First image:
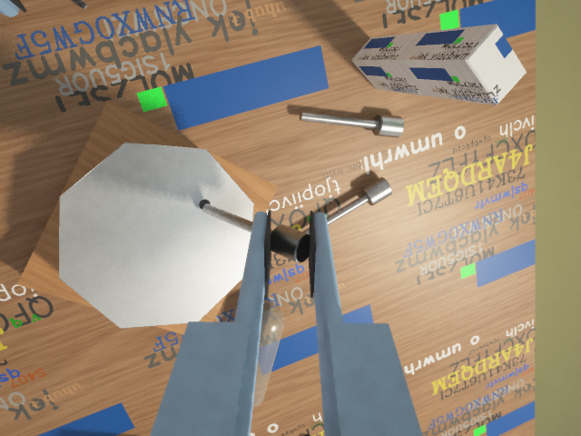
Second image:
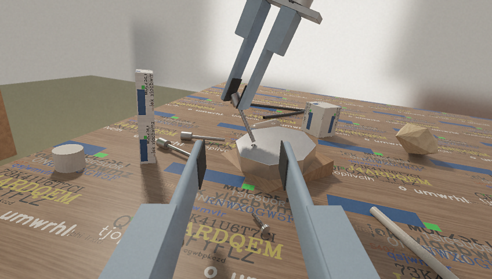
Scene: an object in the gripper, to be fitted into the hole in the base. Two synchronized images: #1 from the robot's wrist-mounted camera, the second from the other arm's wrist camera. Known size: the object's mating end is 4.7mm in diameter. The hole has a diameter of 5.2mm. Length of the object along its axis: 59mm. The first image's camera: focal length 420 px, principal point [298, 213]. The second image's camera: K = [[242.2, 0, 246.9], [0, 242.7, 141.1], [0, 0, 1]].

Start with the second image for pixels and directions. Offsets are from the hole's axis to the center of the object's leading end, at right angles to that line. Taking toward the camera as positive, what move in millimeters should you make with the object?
1.2 mm

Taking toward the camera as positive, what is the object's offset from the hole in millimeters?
-1.2 mm

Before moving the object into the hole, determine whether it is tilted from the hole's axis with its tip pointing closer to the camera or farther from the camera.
closer

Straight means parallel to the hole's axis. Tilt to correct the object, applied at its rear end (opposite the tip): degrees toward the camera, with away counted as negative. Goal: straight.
26°

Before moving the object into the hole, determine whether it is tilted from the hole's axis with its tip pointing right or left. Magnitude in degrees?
20° right

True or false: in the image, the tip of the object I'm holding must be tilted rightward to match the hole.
False

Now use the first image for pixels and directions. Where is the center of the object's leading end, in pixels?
[206, 208]

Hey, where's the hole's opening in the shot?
[204, 204]

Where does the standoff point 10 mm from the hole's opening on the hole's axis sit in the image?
[208, 207]

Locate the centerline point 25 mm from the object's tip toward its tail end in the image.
[243, 223]

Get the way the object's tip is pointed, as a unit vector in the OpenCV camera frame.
[-0.78, -0.28, 0.55]

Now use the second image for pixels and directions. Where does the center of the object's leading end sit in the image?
[253, 141]

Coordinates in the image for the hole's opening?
[253, 145]

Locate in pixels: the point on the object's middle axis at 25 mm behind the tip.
[245, 121]

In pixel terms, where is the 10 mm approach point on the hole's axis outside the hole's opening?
[253, 137]

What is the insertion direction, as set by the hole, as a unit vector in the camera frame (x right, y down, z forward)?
[0.06, 0.88, 0.47]

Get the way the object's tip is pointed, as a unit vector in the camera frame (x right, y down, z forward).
[0.39, 0.92, 0.03]

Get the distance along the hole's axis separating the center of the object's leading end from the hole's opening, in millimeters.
3.7

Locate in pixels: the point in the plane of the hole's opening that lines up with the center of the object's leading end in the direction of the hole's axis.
[254, 144]

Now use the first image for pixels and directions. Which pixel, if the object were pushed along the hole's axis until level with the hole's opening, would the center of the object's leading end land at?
[204, 207]

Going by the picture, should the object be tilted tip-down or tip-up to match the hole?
tip-down

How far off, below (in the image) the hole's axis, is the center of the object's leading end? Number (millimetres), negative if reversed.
+1.3

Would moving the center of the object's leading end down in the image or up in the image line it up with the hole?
up
